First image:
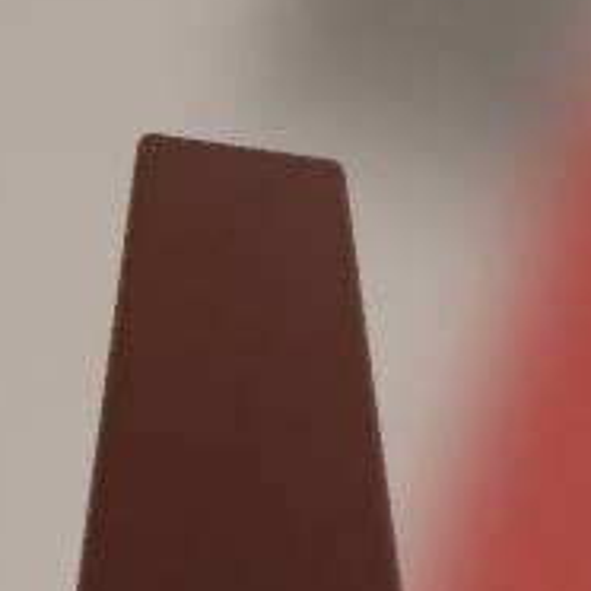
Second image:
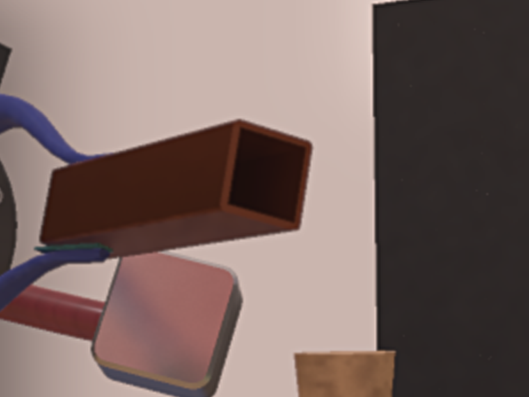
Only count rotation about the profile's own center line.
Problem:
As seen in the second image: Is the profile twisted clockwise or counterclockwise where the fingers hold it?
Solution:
Counterclockwise

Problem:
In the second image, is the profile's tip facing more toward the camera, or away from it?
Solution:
Toward

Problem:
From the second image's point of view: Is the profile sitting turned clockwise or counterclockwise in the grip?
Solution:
Counterclockwise

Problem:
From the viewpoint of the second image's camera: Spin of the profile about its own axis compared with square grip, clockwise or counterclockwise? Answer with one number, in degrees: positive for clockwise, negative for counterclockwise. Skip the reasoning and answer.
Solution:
-6.7
